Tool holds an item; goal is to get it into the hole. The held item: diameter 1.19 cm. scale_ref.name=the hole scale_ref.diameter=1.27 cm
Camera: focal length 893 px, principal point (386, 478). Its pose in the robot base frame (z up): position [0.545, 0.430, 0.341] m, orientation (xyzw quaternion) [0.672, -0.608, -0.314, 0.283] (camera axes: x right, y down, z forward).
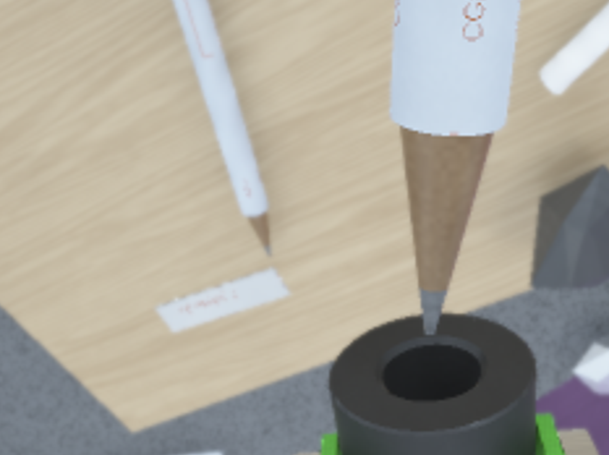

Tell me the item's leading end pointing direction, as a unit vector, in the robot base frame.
[-0.98, -0.03, 0.20]
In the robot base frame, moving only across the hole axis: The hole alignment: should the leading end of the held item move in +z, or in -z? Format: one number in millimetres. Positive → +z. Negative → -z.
-2
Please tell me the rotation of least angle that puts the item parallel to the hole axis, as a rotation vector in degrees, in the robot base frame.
[2, -4, 8]
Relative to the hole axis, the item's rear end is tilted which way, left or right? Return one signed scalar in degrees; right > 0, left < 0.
+8.5
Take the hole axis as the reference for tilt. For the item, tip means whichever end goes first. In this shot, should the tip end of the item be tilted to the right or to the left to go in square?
It should be tilted to the right.
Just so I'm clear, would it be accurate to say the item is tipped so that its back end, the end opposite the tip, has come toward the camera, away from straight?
No
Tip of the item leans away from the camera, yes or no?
No
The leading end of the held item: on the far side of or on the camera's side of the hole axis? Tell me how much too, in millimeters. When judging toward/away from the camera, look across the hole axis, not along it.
2 mm to the camera's side
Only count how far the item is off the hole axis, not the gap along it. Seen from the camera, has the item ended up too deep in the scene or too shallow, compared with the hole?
Too shallow
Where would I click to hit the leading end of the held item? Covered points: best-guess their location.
(429, 332)
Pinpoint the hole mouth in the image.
(431, 367)
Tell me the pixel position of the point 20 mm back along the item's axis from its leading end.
(443, 166)
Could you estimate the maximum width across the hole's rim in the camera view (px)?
99
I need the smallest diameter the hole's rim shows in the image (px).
57
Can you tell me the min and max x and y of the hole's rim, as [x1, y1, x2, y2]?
[381, 339, 481, 397]
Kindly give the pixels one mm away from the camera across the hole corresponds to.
4.6
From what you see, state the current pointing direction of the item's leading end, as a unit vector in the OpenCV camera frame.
[-0.04, 0.78, 0.62]
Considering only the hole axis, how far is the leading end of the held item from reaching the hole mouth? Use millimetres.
6 mm
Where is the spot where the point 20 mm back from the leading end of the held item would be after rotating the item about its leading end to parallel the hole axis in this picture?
(416, 171)
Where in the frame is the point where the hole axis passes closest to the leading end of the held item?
(427, 324)
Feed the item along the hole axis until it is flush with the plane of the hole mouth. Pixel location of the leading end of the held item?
(433, 375)
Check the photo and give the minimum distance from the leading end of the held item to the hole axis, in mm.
2
